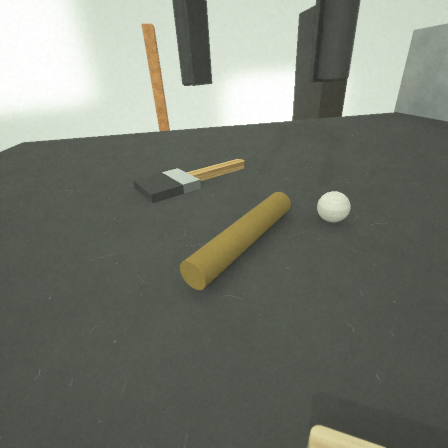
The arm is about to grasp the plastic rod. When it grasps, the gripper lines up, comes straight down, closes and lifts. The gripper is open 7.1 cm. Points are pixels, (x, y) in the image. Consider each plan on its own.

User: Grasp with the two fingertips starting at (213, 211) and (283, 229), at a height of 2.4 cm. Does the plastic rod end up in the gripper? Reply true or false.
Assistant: false

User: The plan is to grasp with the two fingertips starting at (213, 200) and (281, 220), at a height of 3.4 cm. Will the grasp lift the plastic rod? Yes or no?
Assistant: No

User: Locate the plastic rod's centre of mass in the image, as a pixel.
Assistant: (244, 231)

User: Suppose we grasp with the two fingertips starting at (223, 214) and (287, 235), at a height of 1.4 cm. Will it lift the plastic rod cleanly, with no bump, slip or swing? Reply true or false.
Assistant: true

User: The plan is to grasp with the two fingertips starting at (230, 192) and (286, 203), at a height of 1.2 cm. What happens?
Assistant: A finger hits the plastic rod on the way in.

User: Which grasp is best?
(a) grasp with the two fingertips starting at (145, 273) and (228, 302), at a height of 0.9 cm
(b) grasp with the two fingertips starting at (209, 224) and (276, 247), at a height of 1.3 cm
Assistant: (b)
